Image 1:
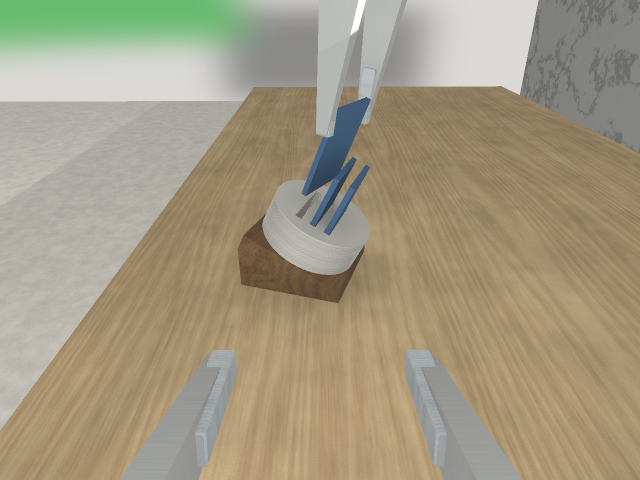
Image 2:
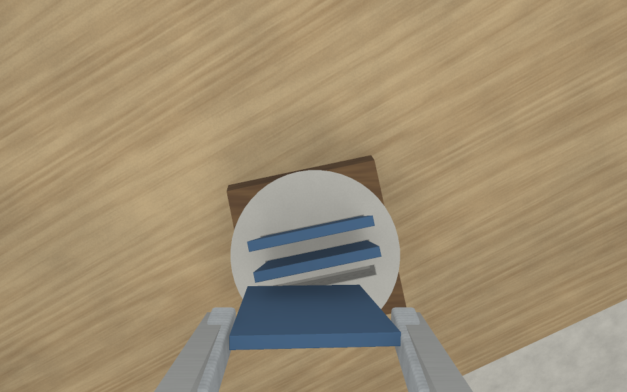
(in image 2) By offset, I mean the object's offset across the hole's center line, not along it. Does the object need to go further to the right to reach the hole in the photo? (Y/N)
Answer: Y
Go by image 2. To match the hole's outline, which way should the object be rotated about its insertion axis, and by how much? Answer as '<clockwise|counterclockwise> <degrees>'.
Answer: counterclockwise 12
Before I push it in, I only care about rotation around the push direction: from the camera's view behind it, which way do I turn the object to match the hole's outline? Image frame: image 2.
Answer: Counterclockwise
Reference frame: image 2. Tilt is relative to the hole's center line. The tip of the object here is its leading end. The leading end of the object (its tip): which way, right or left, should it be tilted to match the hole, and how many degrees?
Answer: Right, 5°
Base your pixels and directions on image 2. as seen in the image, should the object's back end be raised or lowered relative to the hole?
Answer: it should be raised.
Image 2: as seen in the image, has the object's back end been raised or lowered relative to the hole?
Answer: it's been lowered.
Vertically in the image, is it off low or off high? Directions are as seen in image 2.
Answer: Low
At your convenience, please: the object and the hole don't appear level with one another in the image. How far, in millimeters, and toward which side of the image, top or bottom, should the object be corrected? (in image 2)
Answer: Toward the top, 2.0 mm
